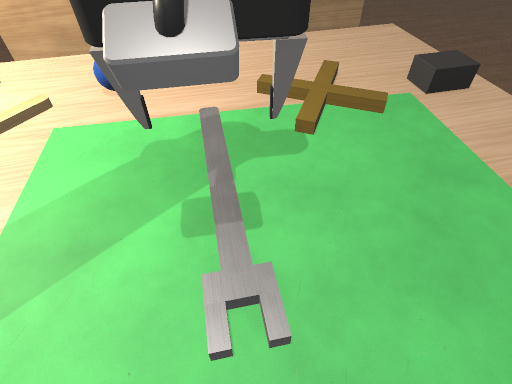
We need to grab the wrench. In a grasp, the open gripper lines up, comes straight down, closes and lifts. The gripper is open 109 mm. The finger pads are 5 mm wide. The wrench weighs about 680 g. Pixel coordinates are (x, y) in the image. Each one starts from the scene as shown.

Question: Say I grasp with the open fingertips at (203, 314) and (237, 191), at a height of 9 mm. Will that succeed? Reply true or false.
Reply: false

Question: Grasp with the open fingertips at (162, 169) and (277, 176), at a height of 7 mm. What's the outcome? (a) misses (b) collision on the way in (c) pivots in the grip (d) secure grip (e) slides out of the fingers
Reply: c
